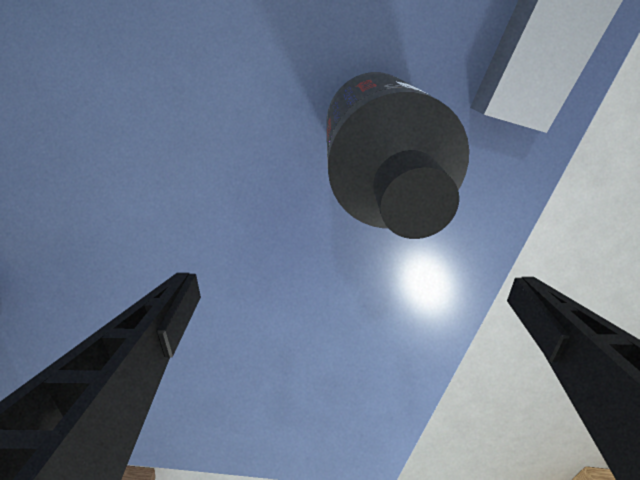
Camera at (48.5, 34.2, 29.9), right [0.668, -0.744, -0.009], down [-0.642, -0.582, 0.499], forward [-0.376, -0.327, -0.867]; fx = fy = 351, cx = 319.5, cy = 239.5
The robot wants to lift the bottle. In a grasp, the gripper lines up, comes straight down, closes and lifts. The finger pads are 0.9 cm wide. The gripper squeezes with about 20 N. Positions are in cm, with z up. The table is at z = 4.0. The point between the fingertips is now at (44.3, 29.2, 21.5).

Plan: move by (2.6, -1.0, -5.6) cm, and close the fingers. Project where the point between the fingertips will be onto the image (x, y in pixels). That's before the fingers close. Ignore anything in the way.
(405, 180)

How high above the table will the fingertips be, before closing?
11.8 cm

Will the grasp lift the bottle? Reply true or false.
true
